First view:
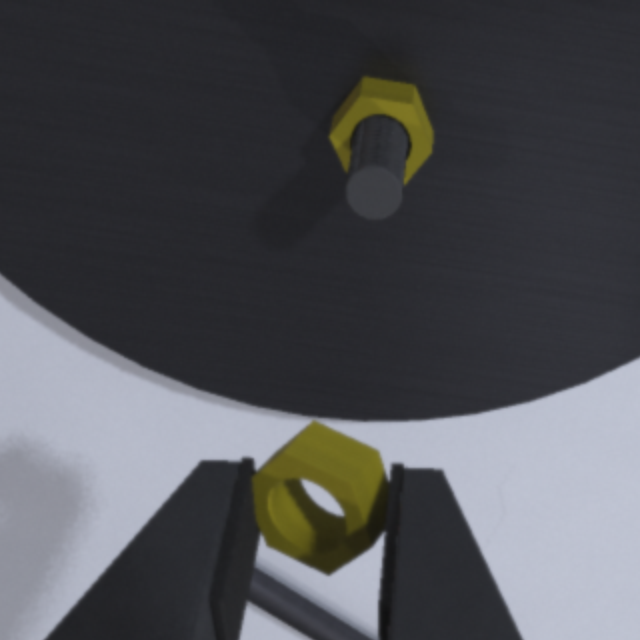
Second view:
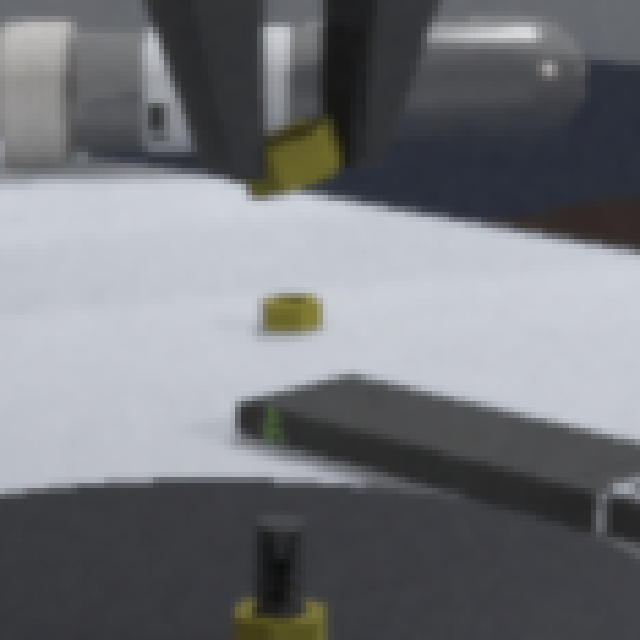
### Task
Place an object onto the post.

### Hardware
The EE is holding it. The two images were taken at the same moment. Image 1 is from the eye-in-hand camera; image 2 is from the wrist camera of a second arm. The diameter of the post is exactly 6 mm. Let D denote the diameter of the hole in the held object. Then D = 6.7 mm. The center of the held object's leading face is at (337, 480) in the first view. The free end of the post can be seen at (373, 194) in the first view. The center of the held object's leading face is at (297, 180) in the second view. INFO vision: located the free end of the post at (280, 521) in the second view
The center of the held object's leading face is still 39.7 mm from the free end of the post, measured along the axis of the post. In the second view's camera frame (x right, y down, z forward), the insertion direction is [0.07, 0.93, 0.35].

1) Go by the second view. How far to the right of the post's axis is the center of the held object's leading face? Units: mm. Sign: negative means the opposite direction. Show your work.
Leading end at (297, 180), post at (280, 521)
Gap along the axis ≈ 39.7 mm
Pushed straight on, it lands at (293, 528)
Its miss has a component of 12.8 px to the right
Scale that way ≈ 9.03 px/mm
Offset = 12.8 / 9.03 = 1.4 mm
Answer: +1.4

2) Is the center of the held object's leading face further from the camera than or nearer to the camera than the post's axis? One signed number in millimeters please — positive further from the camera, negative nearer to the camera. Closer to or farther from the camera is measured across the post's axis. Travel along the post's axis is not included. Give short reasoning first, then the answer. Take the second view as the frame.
The second view: leading end at (297, 180), post at (280, 521)
The first view: leading end at (337, 480), post at (373, 194)
Let g be the gap along the axis, d the offset away from the second view's camera, and s the offset to the right in the second view
s ≈ 1.4 mm
In the second view it looks 37.1 mm out along the axis: 0.95 g + 0.3 d = 37.1
In the first view it looks 21.4 mm out along the axis: 0.47 g - 0.83 d + 0.3 s = 21.4
Solving: g = 39.9 mm, d = -2.7 mm
Answer: -2.7

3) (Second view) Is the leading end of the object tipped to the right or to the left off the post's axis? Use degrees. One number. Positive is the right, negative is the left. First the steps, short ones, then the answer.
Leading end at (297, 180)
10 mm back along its center line: (263, 96)
If it were straight, that would be at (298, 87)
The difference has a component of 35.0 px to the left
At about 9.58 px/mm, that's 35.0 / 9.58 = 3.7 mm
Its tail end leans asin(3.7 / 10) = 22° that way, so its leading end points to the right
Answer: +22
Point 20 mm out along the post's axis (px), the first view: (357, 305)
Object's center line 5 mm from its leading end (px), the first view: (307, 515)
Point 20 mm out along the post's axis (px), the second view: (282, 351)
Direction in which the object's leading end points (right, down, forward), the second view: [0.43, 0.85, 0.31]
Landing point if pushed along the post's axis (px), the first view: (373, 221)

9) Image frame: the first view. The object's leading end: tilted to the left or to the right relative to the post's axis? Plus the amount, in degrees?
Right, 22°

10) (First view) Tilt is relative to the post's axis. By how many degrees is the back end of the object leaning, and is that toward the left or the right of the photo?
22°, toward the left.
